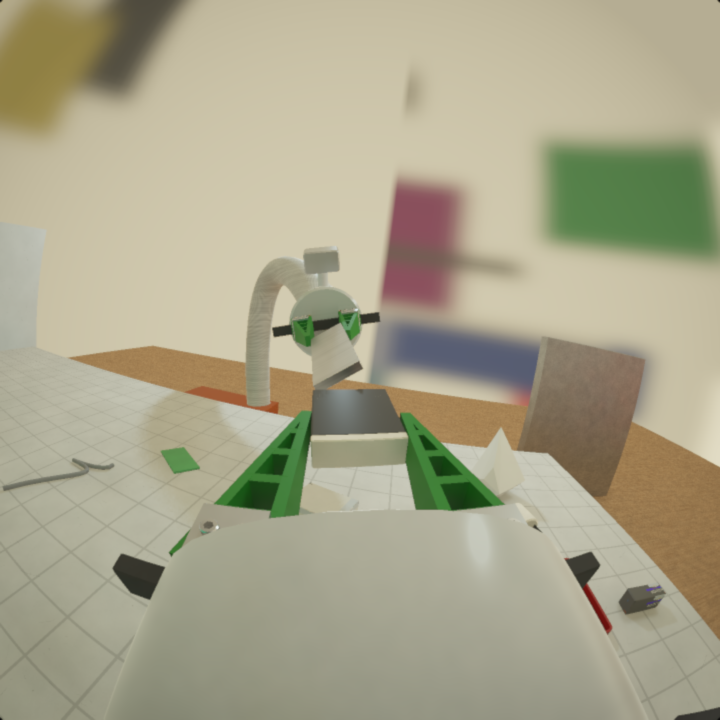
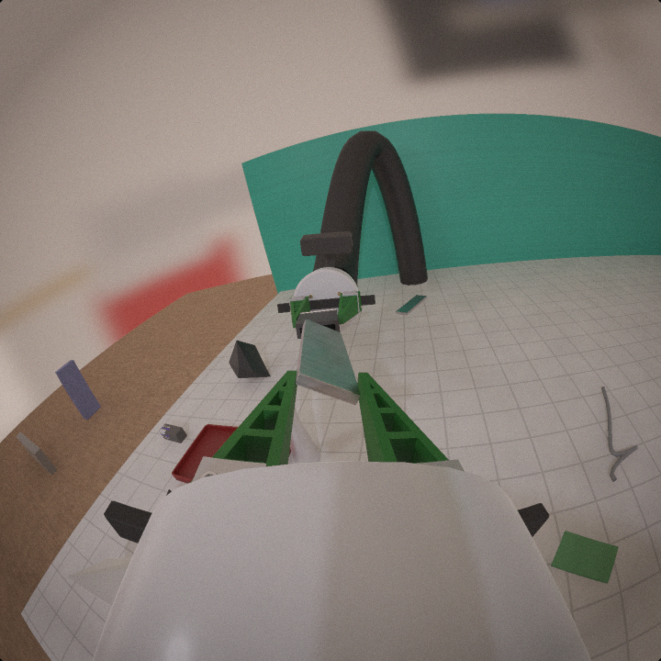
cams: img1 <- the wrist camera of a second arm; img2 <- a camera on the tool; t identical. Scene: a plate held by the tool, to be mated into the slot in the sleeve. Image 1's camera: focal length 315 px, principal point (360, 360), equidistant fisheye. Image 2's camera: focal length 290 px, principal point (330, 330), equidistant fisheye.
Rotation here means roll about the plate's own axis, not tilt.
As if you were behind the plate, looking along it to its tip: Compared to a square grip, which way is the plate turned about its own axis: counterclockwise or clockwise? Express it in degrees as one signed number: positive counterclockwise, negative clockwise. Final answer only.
-21

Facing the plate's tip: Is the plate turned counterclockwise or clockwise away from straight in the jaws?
Counterclockwise

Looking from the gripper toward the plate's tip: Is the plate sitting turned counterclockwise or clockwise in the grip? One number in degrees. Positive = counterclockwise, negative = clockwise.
-21

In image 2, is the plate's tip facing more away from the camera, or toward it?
Away
